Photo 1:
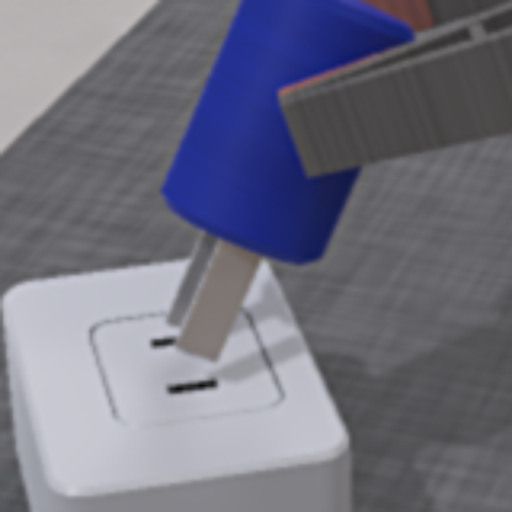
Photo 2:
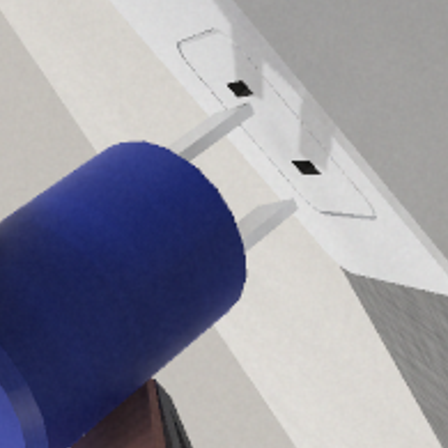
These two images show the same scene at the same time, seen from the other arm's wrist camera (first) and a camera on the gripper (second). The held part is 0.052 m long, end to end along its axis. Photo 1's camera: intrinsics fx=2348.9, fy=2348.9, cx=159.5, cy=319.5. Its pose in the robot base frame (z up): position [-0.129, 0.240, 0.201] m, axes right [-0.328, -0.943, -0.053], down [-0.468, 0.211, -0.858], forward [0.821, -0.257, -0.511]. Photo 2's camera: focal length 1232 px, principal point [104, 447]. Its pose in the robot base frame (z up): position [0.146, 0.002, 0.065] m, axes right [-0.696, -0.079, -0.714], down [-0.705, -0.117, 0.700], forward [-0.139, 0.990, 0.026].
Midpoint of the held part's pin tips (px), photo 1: [189, 343]
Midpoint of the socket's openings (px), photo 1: [184, 363]
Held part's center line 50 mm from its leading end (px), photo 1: [333, 11]
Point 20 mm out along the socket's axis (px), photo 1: [177, 239]
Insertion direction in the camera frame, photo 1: [0.05, 0.86, 0.51]
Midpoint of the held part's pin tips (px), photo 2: [258, 159]
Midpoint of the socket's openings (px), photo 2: [273, 129]
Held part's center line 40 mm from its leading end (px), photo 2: [32, 333]
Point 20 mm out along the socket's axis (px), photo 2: [156, 244]
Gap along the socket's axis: 4.0 mm
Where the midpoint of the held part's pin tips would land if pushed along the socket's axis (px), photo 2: [281, 136]
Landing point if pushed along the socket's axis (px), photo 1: [190, 367]

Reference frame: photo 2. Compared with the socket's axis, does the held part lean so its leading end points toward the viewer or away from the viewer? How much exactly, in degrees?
Away, 31°

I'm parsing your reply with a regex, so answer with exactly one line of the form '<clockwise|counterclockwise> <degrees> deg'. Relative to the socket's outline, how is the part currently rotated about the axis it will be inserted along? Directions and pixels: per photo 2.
clockwise 7 deg

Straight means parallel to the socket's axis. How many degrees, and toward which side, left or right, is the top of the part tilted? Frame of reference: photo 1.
26 degrees, right

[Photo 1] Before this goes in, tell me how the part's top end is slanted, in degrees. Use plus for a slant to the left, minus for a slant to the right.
-26°
